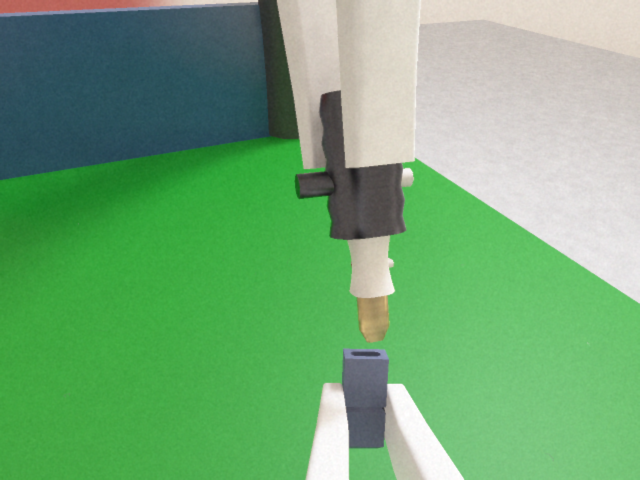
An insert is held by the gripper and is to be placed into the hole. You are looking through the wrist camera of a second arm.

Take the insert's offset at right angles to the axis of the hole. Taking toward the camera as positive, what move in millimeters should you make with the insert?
-8.7 mm
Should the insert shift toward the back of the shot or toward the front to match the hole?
Toward the back
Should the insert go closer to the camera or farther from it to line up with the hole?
Farther
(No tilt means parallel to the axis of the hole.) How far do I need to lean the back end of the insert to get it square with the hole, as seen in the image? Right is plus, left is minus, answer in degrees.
6.5°
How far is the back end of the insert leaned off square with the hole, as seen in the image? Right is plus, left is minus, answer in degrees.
-6.5°
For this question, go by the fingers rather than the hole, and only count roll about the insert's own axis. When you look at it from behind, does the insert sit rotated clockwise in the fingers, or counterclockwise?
clockwise
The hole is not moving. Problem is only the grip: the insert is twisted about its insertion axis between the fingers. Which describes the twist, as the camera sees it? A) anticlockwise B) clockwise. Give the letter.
B
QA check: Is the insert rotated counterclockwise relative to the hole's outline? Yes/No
Yes
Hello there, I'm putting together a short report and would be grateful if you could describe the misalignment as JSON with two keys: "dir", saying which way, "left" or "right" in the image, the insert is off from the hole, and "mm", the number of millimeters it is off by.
{"dir": "right", "mm": 2.0}
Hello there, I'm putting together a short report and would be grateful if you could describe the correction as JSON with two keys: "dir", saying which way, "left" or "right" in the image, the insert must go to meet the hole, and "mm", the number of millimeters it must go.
{"dir": "left", "mm": 2.0}
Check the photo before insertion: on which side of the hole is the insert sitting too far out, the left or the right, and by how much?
The right, 2.0 mm
